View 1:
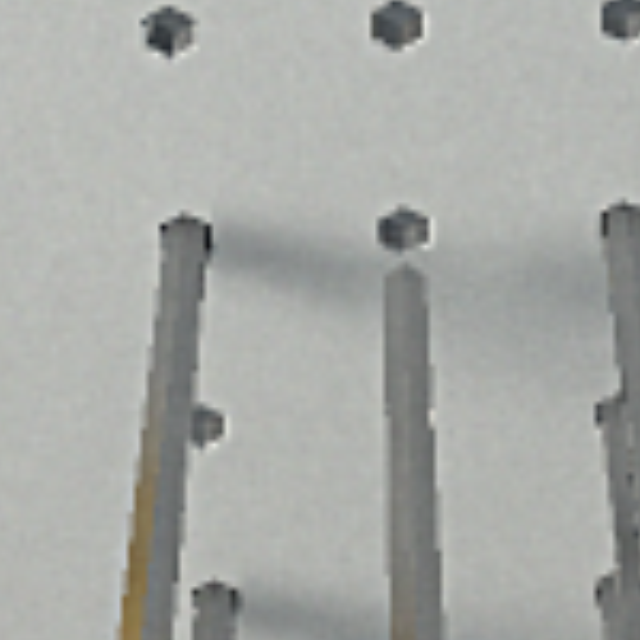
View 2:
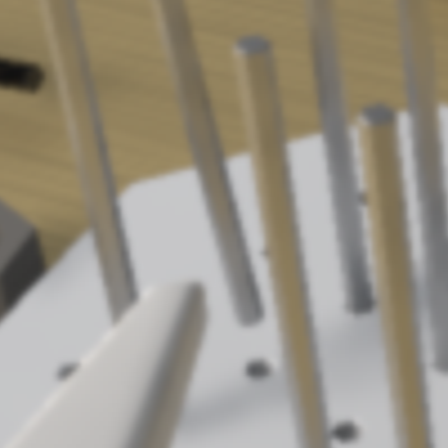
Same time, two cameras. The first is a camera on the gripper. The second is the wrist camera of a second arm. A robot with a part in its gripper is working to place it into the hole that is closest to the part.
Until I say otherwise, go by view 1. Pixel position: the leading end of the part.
[404, 285]

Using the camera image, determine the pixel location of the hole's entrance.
[404, 232]

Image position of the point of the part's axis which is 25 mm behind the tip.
[409, 424]

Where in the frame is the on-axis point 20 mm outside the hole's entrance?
[406, 370]

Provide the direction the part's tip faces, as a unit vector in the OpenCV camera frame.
[0.00, -0.45, 0.89]

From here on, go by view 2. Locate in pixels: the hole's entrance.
[260, 367]

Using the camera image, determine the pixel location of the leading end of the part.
[251, 320]

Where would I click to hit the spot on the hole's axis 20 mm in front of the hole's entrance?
[239, 246]

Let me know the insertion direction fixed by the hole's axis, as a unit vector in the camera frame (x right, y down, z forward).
[0.05, 0.81, 0.59]

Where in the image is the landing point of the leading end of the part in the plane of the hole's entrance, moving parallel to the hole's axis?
[259, 367]

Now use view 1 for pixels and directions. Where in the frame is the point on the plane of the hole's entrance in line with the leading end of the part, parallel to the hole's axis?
[403, 232]

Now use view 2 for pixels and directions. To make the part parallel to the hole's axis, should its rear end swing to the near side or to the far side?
near side

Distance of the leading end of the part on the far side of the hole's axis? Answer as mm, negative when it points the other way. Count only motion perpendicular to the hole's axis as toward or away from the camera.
0.0

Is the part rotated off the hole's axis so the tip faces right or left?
right

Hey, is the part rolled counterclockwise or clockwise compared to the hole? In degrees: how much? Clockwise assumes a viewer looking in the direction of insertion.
Unclear from this view: probably between 21° clockwise and 14° counterclockwise. I'd look again from closer, or from another side.

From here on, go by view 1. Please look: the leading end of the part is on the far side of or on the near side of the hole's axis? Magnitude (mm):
0.0 mm
